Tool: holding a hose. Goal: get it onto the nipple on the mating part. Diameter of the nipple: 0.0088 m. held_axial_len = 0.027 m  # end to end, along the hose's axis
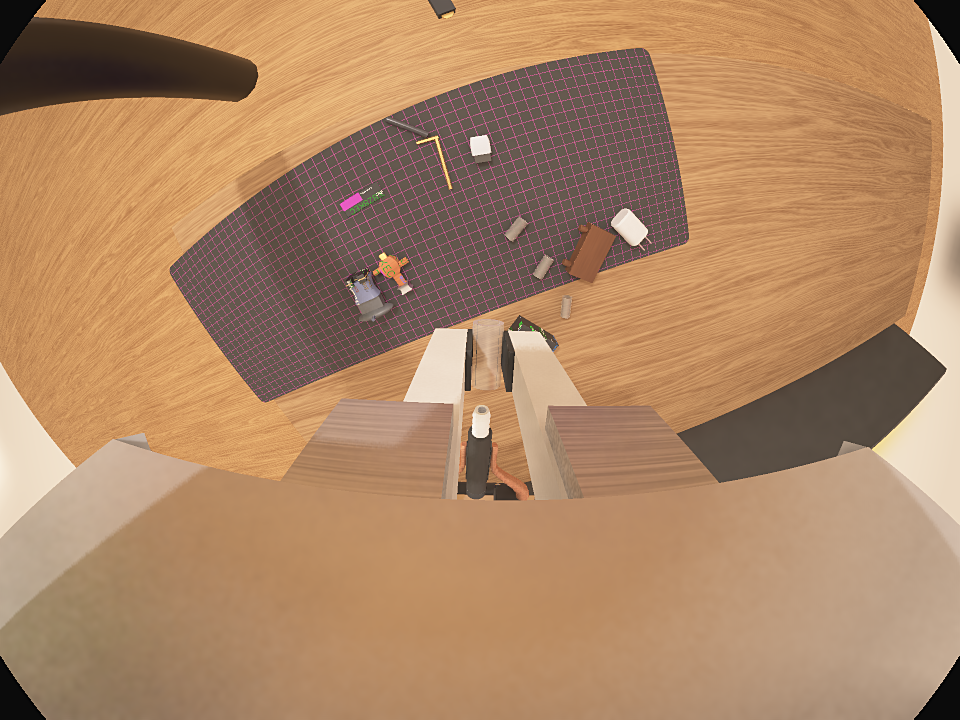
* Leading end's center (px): (485, 384)
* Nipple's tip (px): (481, 409)
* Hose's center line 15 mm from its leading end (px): (487, 351)
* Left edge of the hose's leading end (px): (471, 383)
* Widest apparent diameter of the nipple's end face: 14 px
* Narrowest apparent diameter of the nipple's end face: 10 px
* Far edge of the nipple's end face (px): (482, 404)
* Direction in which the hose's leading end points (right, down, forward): [-0.04, 0.94, 0.33]
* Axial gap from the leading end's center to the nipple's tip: 20.9 mm
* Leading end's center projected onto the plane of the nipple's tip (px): (483, 417)

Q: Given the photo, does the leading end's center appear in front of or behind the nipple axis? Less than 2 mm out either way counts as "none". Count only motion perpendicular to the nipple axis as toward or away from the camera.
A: In front

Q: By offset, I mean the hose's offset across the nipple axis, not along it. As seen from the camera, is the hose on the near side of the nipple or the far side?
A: near

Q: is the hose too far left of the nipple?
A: no

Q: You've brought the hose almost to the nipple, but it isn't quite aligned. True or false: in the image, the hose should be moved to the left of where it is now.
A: True

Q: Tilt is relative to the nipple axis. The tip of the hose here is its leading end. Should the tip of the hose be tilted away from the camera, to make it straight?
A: Yes

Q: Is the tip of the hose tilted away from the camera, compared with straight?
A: No
